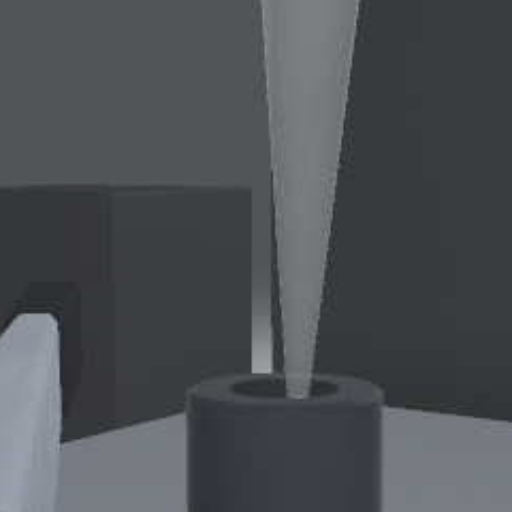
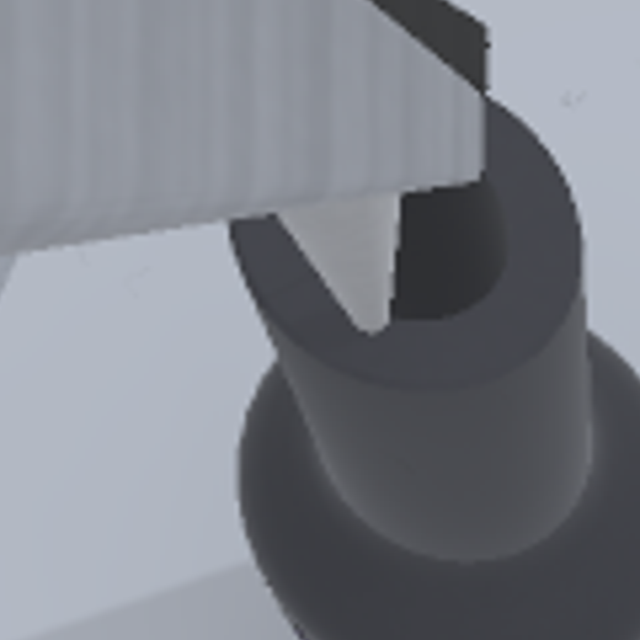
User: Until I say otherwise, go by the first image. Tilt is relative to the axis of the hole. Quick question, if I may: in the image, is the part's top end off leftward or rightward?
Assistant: It is off 2° rightward.

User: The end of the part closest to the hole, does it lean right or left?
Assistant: It leans left.

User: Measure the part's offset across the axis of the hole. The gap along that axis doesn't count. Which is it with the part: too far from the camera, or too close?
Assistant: Too close to the camera, 4.8 mm.

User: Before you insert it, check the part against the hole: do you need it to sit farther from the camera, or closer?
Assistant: Farther

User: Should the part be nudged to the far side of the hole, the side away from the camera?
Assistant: Yes

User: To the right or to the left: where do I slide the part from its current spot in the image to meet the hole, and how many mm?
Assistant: To the left, 1.1 mm

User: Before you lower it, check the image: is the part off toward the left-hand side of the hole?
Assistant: No

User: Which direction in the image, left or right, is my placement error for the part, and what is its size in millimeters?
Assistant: Right, 1.1 mm
